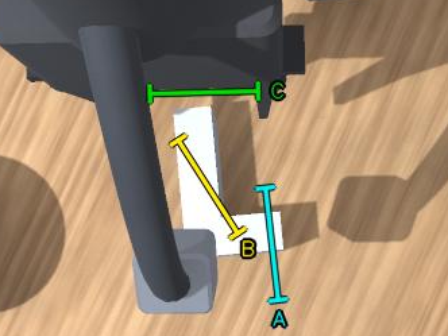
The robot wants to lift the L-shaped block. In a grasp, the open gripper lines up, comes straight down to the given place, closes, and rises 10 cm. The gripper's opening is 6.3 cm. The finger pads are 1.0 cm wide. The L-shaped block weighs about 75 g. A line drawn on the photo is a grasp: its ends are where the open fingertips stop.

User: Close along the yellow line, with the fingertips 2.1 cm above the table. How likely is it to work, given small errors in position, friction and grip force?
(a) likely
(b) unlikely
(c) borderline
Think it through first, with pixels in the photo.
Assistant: Open fingertips: [178, 140] and [237, 233]
Way in: a finger hits the L-shaped block at [175, 135].
Answer: b
